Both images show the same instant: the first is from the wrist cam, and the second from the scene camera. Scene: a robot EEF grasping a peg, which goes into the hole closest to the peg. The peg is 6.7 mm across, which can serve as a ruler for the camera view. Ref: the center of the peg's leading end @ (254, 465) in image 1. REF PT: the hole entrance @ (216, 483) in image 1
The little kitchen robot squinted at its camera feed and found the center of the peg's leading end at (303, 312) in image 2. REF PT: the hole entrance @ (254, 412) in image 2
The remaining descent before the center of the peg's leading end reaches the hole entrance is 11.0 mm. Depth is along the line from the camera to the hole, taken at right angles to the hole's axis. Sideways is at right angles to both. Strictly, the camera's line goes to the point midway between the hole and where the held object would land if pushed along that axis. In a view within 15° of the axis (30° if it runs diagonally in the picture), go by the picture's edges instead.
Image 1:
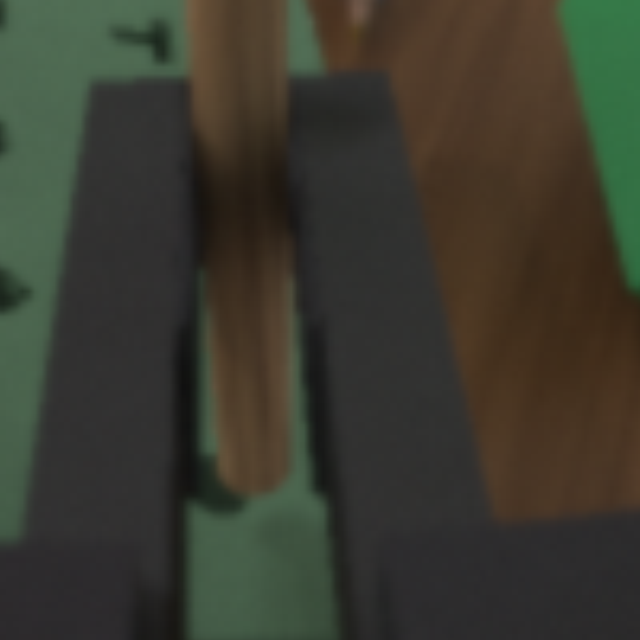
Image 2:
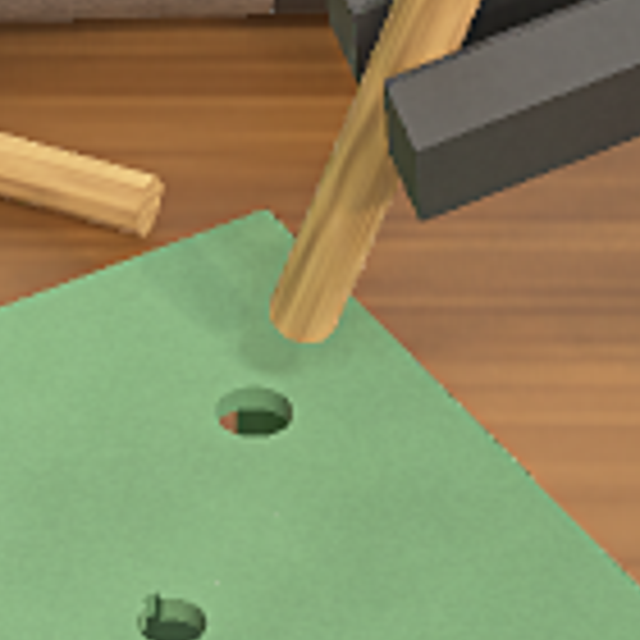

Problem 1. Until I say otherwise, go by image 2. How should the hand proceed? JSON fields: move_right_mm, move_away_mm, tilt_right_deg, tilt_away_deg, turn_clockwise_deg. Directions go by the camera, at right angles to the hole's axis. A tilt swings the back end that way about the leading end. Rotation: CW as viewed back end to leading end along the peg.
{"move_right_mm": -4.3, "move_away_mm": -1.8, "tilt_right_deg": -11, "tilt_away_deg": 19, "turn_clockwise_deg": 0}
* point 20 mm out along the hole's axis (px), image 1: (289, 374)
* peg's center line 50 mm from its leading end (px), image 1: (239, 92)
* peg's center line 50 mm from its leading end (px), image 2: (431, 12)
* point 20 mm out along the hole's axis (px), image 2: (260, 248)
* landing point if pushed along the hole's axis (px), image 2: (299, 401)
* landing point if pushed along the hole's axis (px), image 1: (215, 521)
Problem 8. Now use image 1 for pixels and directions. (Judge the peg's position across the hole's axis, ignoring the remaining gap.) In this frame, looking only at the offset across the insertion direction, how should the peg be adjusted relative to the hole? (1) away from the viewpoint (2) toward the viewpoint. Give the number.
1
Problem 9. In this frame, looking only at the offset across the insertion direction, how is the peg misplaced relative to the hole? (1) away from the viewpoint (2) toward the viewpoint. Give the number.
2
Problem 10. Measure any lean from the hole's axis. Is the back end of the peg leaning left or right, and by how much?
Left, 17.8°
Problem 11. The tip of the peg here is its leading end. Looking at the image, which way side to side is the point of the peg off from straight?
Right
